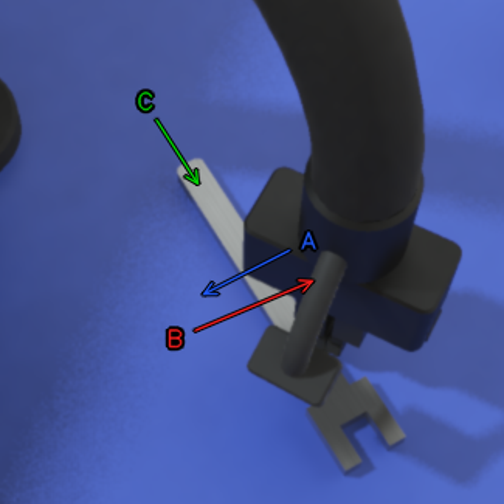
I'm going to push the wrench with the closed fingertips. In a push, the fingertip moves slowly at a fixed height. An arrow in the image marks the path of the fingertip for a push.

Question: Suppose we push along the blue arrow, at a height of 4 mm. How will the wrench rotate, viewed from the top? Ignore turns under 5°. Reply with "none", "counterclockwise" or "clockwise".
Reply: counterclockwise
